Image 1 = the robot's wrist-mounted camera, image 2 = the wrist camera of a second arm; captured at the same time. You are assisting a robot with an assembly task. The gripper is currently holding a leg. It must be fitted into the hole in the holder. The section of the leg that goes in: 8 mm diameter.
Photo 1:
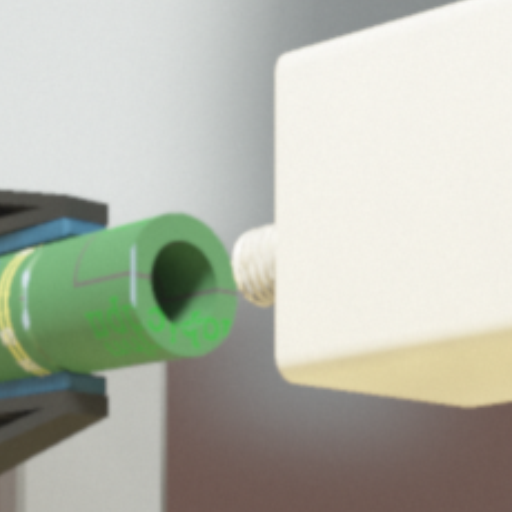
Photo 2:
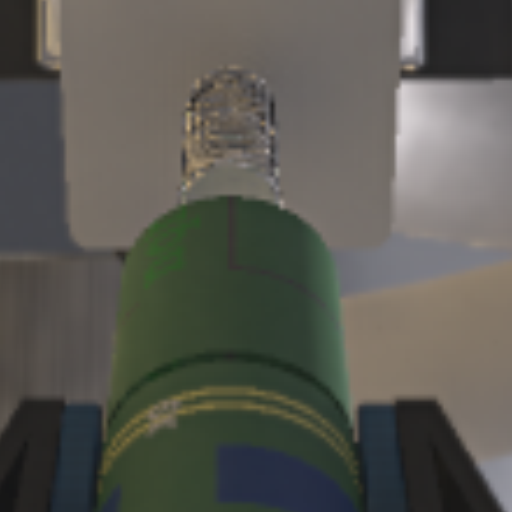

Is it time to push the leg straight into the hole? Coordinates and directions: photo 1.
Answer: Yes. It's lined up and straight, so guide it straight in.
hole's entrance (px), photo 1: (184, 284)
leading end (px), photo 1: (259, 268)
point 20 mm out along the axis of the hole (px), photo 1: (317, 256)
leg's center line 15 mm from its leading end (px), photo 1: (366, 245)
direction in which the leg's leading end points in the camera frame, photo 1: [-0.72, 0.00, 0.70]
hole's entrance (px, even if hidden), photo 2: (229, 290)
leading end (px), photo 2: (230, 208)
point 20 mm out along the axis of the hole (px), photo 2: (230, 157)
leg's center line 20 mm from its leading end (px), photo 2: (230, 94)
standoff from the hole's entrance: 11.7 mm
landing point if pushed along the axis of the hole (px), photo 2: (229, 290)
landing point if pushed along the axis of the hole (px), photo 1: (184, 284)
